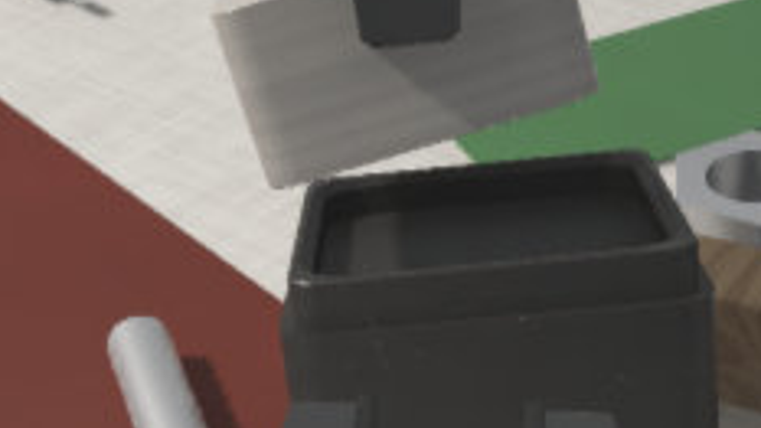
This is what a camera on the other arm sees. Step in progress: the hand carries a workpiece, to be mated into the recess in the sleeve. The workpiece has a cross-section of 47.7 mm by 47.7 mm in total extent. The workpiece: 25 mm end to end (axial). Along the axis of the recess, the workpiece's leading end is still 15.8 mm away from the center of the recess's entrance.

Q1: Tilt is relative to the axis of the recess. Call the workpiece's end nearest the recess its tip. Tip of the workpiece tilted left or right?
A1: Right
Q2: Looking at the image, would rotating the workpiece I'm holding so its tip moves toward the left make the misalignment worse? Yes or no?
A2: No
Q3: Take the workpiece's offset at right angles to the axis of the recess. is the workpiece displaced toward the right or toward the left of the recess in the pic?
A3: toward the left
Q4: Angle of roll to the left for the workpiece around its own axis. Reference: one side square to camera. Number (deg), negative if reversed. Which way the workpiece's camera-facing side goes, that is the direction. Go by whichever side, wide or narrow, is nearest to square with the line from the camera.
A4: 2
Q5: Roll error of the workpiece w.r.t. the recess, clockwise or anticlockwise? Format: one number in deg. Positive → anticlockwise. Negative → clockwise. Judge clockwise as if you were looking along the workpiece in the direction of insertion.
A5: 1
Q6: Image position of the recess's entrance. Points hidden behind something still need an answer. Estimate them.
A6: (483, 208)
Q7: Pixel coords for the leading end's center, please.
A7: (429, 109)
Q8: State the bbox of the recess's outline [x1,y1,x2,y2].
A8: [307, 152, 677, 276]
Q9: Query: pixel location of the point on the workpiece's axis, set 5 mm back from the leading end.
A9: (419, 77)
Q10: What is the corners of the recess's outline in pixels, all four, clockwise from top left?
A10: (324, 181), (630, 152), (677, 240), (307, 276)
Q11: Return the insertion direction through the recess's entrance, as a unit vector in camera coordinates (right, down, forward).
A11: [0.09, 0.92, 0.38]
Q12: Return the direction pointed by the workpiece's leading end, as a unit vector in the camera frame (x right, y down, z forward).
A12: [0.28, 0.89, 0.36]
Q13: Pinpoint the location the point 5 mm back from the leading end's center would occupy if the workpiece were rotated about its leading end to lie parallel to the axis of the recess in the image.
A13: (426, 75)
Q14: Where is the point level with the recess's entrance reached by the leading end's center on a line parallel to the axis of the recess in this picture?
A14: (439, 212)
